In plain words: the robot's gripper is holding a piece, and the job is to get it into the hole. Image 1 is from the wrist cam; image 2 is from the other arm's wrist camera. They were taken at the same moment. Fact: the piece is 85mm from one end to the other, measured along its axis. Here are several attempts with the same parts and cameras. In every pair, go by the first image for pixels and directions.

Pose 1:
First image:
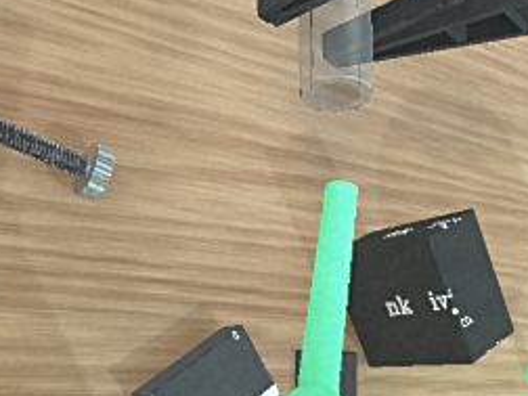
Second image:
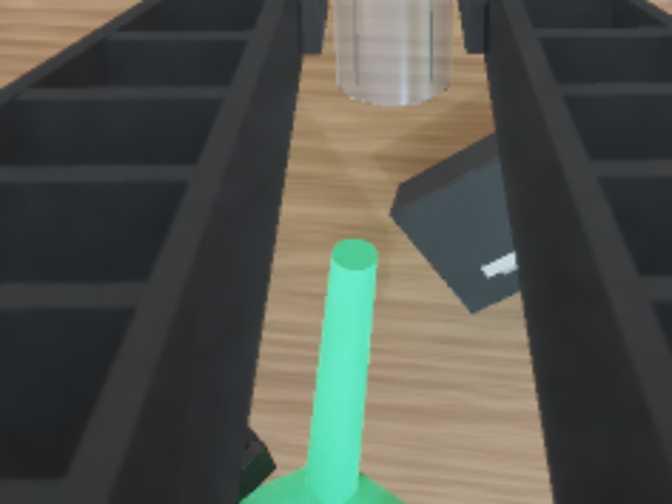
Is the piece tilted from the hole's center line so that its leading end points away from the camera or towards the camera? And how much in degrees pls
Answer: 1° away

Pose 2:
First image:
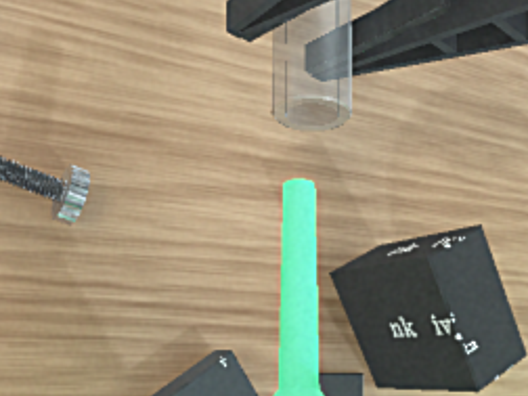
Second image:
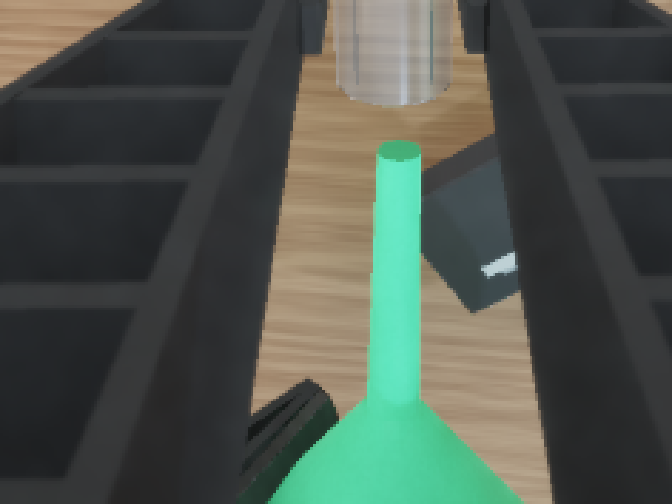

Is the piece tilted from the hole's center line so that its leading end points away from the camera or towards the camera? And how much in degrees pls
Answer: 2° away

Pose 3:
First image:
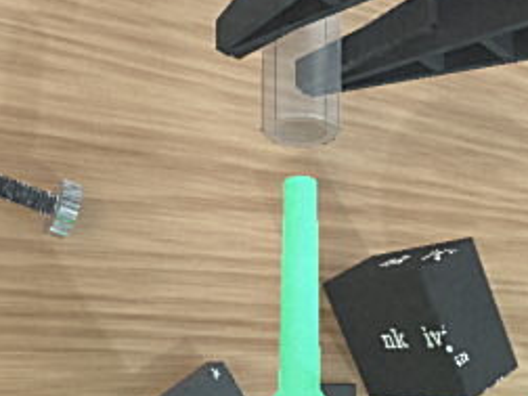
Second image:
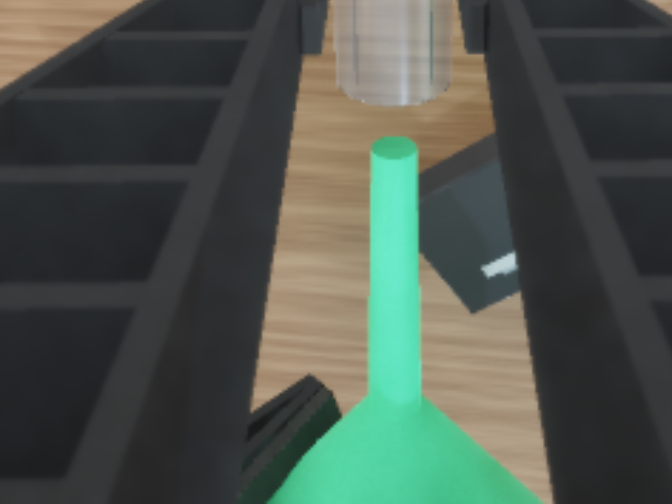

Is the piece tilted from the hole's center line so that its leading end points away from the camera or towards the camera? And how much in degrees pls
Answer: 0°

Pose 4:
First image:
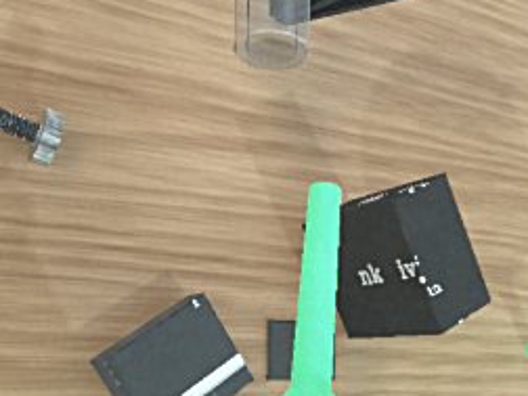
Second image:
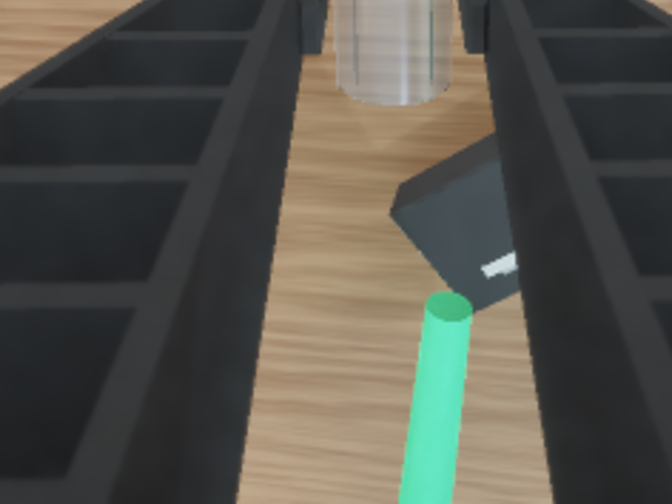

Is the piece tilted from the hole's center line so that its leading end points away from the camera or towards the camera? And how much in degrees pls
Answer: 4° away

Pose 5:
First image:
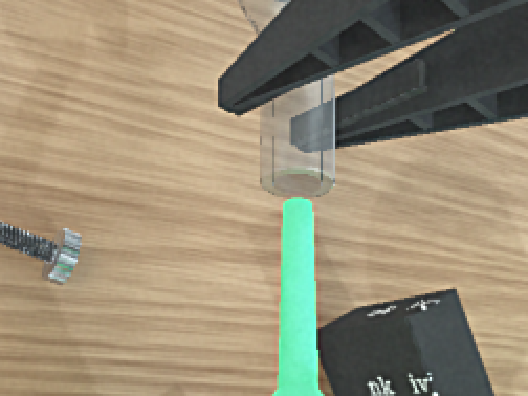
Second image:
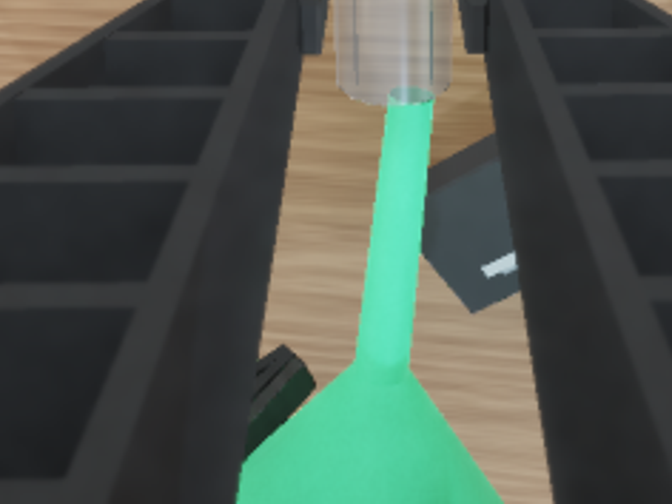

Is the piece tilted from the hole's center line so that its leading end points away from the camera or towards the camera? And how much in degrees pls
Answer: 9° away
